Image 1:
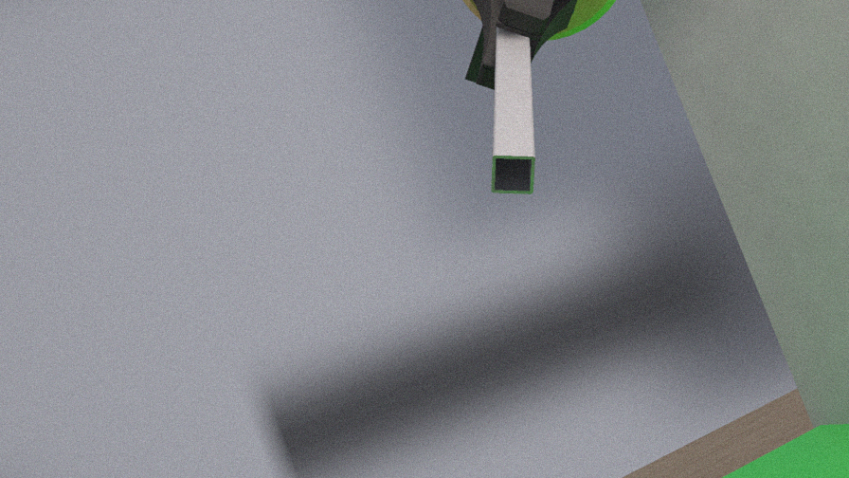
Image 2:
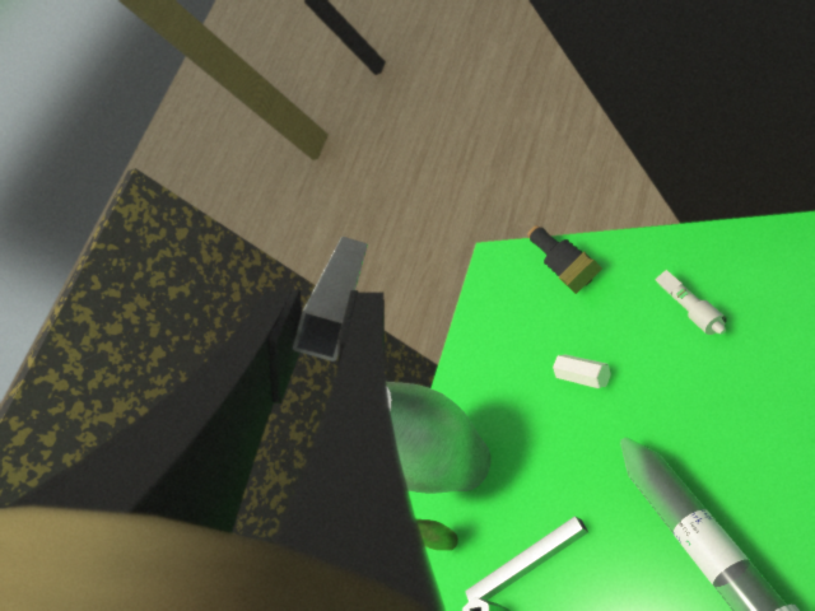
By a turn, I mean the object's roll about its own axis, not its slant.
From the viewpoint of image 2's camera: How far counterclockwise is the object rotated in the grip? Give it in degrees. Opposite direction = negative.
-16.1
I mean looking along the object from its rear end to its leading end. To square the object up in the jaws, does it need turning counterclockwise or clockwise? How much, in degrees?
counterclockwise, 16.1 degrees
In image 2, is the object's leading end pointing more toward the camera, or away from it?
away
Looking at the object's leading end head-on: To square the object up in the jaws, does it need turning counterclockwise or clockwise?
clockwise
